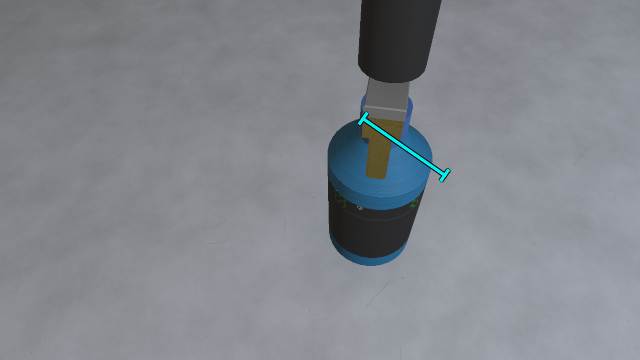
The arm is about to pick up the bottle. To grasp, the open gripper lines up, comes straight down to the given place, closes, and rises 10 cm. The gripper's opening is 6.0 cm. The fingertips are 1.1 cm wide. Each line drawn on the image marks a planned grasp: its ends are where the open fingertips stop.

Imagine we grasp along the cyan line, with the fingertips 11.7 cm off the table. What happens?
It's held firmly, and lifts cleanly.

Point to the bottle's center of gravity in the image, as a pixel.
(374, 190)
